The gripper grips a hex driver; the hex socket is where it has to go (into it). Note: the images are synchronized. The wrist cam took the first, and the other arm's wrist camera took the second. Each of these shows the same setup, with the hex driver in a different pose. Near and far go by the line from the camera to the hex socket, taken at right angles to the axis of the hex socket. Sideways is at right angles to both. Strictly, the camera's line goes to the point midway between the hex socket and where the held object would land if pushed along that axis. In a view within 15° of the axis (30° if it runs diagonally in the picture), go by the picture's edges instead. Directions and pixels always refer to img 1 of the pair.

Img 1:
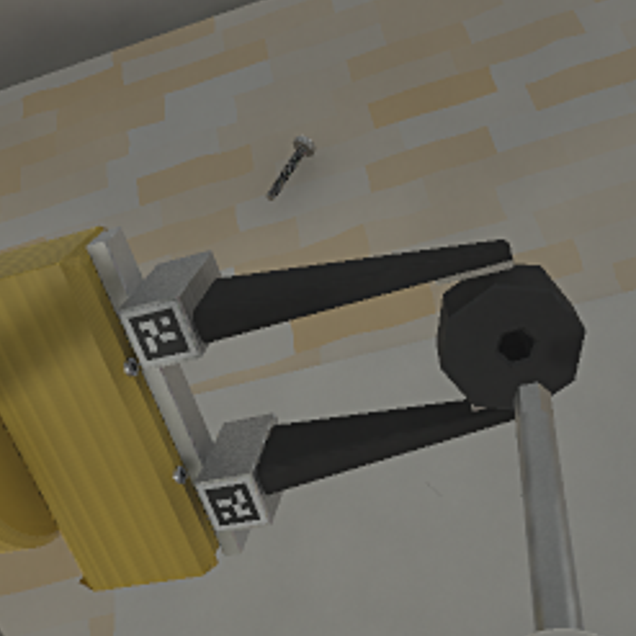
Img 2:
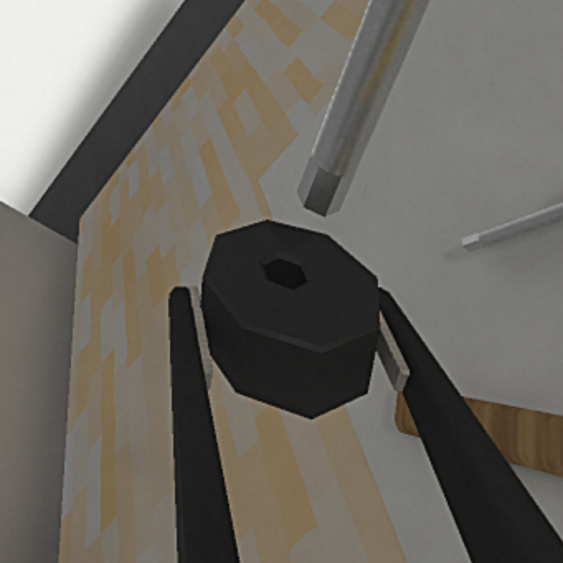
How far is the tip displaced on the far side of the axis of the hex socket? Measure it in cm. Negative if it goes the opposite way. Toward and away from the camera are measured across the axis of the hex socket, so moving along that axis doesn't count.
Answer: 0.43
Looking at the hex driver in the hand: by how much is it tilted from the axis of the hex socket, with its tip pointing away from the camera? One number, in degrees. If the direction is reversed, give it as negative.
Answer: -8
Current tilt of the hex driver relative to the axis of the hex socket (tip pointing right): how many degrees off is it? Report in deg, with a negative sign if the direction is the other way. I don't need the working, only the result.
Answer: 8
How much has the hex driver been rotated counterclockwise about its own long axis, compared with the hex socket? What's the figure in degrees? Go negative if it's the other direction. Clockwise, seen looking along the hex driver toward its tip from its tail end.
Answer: 1
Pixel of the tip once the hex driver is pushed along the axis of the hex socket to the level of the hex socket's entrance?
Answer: (520, 363)

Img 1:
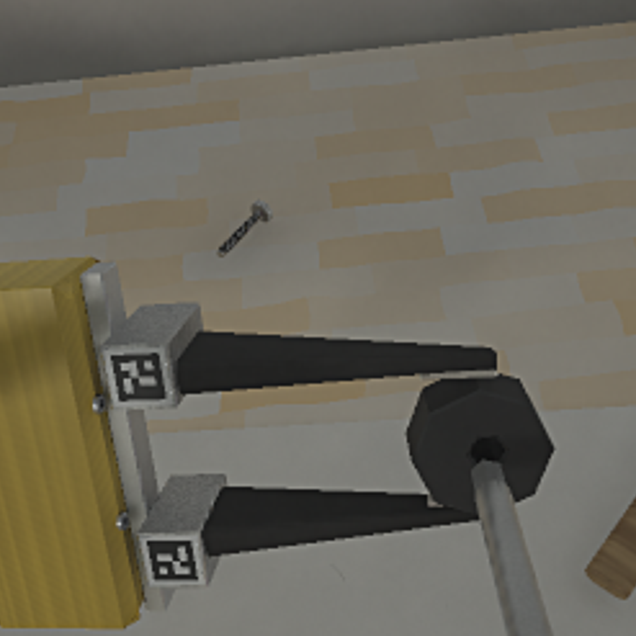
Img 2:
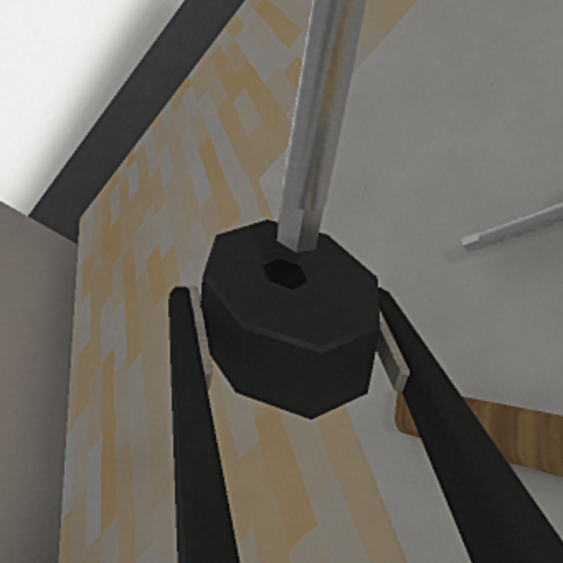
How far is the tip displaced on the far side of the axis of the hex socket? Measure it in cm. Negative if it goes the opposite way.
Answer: 0.01
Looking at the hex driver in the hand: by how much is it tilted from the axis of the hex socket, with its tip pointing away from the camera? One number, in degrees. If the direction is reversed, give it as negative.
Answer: -1
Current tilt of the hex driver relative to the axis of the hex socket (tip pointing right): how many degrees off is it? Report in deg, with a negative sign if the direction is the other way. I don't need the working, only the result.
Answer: 2
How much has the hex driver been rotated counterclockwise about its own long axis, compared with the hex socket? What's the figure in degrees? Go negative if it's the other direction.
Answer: -17
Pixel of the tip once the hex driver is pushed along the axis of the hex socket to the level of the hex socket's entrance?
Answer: (481, 456)
